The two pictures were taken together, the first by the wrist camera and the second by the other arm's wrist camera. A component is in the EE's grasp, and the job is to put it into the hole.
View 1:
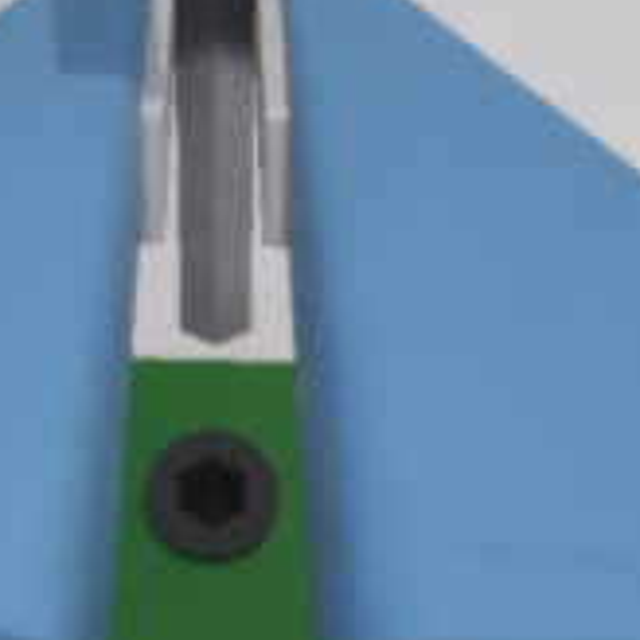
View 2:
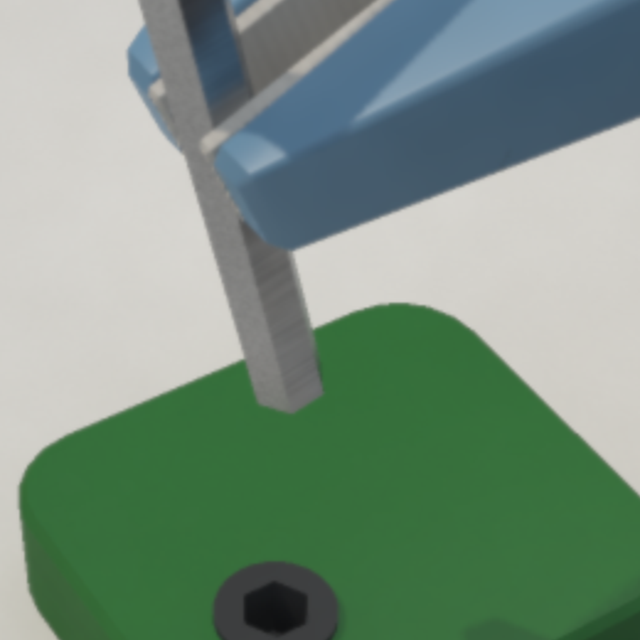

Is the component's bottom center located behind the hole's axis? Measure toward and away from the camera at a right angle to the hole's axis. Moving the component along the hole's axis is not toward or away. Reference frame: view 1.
no

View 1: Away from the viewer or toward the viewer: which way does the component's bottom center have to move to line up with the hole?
away

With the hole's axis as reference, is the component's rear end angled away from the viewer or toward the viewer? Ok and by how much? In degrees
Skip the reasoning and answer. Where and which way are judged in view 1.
13.3° away

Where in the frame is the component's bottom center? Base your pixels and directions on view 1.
[215, 319]

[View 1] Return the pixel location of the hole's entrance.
[212, 491]

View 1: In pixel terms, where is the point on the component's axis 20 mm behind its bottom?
[215, 121]

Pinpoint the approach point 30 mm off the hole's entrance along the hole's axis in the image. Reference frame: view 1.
[213, 306]

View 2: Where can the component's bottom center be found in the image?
[290, 386]

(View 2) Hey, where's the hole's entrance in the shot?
[275, 608]

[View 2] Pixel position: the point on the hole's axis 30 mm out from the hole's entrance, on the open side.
[282, 389]

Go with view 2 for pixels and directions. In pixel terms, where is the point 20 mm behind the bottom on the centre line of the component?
[248, 232]

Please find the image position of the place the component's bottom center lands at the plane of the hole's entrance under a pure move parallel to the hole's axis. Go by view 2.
[283, 603]

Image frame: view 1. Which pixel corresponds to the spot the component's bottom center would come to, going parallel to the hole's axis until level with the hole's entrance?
[214, 501]

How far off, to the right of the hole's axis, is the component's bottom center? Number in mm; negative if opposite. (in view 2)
+0.7

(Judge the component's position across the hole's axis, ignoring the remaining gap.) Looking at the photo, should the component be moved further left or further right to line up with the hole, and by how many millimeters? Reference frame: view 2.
Further left, 0.7 mm
